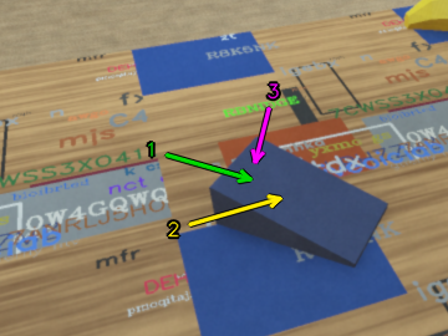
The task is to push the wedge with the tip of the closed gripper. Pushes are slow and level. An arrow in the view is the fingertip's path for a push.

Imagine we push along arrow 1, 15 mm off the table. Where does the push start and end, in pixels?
From (167, 155) to (249, 179)

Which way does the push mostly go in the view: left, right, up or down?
right

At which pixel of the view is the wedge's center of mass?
(285, 198)

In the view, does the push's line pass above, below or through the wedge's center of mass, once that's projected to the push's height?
Through it

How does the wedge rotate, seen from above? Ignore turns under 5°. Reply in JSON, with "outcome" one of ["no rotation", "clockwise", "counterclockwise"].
{"outcome": "no rotation"}
